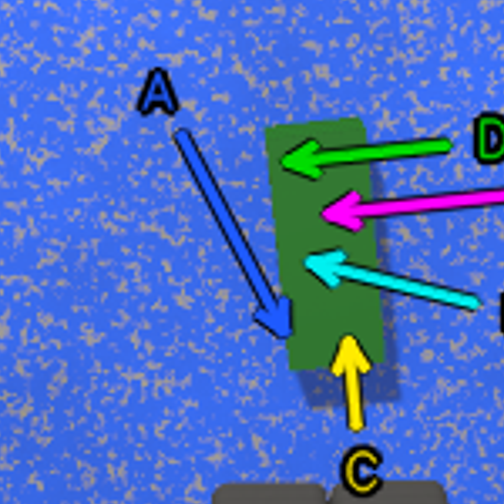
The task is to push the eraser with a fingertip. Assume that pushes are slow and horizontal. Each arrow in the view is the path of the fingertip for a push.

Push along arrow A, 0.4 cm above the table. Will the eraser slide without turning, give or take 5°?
No.
